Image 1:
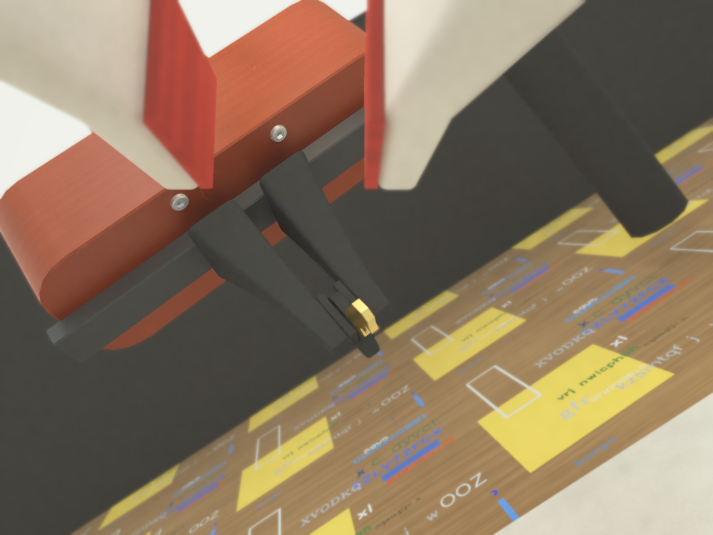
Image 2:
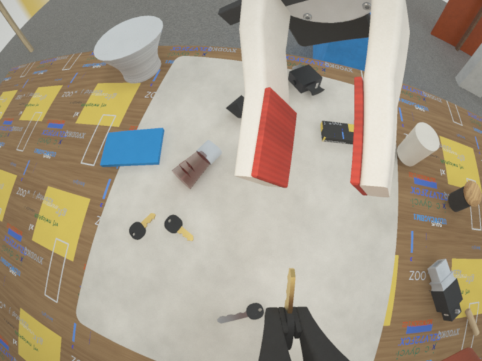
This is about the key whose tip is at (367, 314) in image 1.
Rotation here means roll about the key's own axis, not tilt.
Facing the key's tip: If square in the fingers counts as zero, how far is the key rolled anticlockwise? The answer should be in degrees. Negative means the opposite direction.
-3
